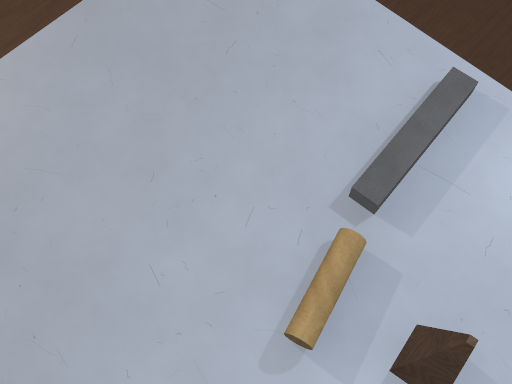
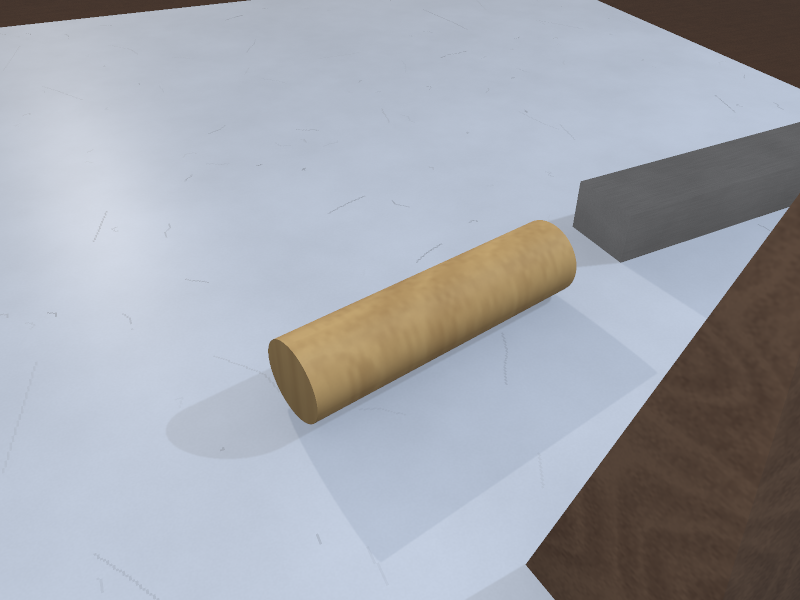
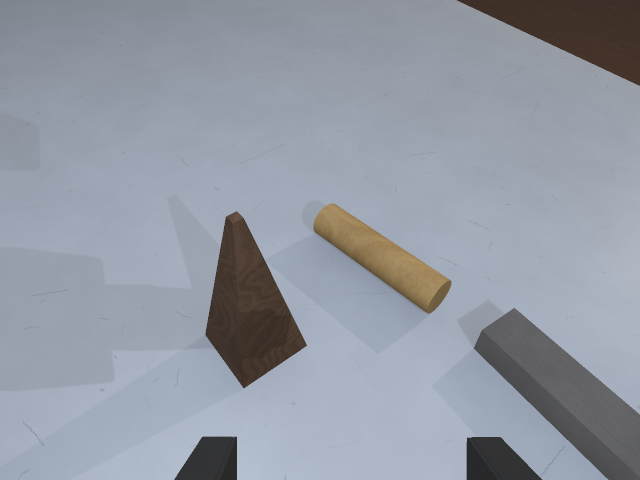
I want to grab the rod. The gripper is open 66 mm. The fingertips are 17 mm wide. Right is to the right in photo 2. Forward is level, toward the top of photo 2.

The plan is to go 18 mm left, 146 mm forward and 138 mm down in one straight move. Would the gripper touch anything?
Yes.
